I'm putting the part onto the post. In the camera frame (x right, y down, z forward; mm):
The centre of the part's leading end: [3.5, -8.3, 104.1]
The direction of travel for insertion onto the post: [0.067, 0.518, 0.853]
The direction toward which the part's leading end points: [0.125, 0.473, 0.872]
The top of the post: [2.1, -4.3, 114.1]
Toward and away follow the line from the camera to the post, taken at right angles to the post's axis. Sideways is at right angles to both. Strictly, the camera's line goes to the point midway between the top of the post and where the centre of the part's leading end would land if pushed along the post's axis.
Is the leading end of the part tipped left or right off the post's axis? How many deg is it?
3 degrees right
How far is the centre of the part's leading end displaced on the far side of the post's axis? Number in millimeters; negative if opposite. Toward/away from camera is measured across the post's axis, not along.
-2
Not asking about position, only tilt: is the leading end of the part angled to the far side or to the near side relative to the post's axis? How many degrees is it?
3 degrees to the far side
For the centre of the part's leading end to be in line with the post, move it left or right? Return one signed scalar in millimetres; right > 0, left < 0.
-2
